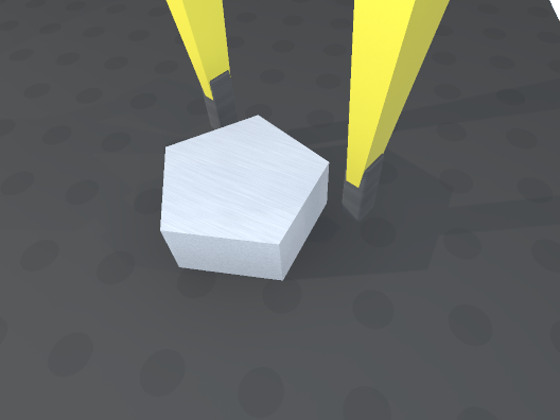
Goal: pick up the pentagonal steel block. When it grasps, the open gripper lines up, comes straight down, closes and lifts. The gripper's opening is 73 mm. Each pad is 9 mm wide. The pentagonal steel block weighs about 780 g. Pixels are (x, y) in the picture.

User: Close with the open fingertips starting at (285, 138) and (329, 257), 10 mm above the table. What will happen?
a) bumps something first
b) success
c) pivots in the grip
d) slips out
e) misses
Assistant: d
